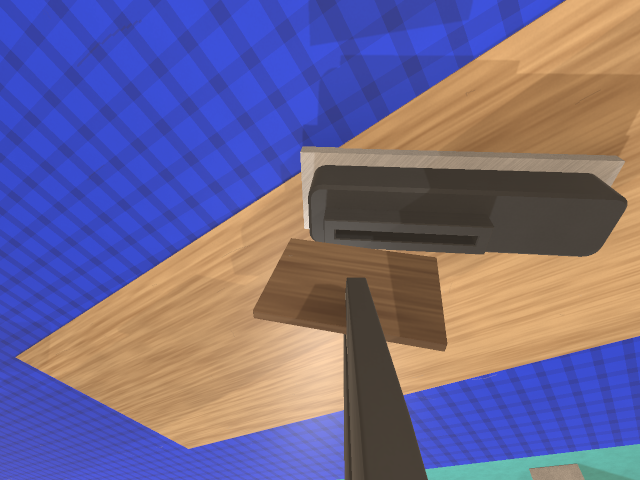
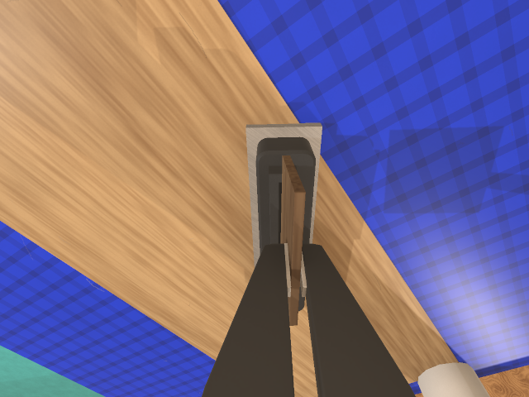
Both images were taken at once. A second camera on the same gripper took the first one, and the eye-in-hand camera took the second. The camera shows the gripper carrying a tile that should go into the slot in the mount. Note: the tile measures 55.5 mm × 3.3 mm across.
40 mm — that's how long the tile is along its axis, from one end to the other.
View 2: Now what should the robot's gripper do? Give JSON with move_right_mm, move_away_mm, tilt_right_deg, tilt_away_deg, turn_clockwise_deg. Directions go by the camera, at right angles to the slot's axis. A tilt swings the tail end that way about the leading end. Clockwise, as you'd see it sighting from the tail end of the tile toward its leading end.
{"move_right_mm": -1.7, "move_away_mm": 17.6, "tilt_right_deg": -3, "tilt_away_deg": 6, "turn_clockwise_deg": -1}
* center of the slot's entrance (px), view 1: (404, 237)
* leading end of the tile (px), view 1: (360, 250)
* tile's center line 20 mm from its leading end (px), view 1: (354, 284)
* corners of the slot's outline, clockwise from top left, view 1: (335, 230), (478, 236), (475, 245), (335, 238)
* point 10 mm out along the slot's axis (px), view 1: (407, 253)
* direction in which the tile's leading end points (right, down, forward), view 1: [0.20, -0.55, 0.81]
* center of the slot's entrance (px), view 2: (282, 229)
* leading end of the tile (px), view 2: (284, 212)
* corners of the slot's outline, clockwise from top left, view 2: (278, 183), (287, 182), (285, 267), (278, 267)
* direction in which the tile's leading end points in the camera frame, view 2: [-0.04, -0.43, 0.90]
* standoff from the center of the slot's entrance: 10.2 mm
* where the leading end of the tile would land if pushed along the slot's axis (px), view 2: (283, 201)
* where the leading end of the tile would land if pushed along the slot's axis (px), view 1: (360, 235)
